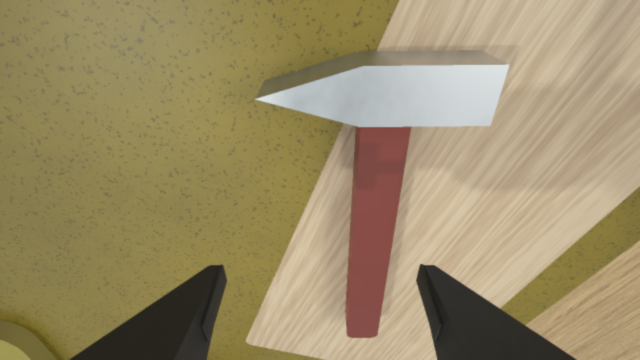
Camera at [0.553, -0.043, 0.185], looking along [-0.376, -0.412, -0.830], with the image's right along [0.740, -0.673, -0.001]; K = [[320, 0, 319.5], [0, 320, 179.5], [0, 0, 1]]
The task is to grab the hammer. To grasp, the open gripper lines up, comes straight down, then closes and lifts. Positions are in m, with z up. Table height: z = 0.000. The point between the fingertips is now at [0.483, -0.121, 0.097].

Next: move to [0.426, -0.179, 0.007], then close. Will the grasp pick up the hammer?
No

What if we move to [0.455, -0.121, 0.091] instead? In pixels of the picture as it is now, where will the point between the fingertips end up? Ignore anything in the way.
[276, 287]

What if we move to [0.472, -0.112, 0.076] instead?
[291, 236]

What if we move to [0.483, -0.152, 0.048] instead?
[357, 231]

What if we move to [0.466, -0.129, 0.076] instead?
[306, 260]

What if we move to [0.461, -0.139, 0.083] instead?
[313, 286]

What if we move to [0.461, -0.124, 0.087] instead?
[290, 279]

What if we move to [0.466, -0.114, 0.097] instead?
[280, 282]

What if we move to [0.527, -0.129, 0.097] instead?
[425, 228]
